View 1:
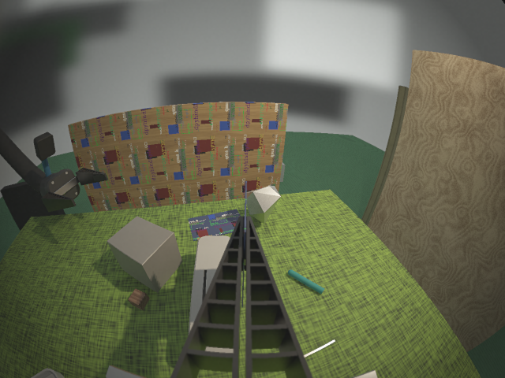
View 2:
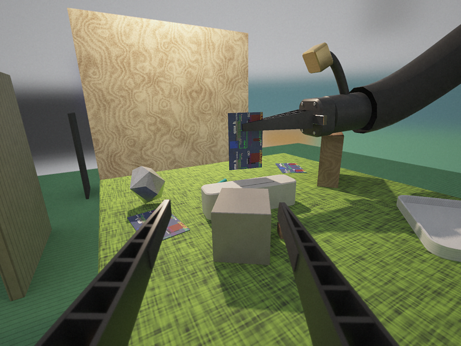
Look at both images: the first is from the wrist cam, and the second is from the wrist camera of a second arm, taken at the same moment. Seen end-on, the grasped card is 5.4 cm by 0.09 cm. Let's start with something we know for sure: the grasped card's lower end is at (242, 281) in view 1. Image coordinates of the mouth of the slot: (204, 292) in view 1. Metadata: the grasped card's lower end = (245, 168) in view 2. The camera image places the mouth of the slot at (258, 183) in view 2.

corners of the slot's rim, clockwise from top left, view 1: (204, 269), (206, 269), (204, 319), (201, 319)
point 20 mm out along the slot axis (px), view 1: (201, 281)
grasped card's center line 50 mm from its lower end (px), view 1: (244, 243)
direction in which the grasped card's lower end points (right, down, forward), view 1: [-0.04, 0.85, 0.52]
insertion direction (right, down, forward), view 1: [-0.04, 0.85, 0.52]
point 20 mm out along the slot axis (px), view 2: (258, 170)
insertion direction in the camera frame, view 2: [0.02, 0.96, 0.29]
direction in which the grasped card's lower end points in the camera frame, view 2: [0.02, 0.96, 0.29]
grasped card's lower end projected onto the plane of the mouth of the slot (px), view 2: (245, 177)
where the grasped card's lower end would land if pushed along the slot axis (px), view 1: (242, 288)
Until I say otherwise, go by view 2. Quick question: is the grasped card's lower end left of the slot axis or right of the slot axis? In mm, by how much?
left, 18.9 mm
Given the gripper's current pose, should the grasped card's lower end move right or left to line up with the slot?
right
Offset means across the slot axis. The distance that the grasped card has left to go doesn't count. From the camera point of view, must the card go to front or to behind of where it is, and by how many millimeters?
To front, 31.4 mm
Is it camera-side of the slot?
No.
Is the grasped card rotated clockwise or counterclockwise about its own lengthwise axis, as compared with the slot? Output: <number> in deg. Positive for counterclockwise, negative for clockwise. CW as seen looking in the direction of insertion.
-5
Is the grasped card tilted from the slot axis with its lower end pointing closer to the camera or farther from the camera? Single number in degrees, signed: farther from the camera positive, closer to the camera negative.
0
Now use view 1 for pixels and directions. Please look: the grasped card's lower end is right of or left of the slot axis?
right
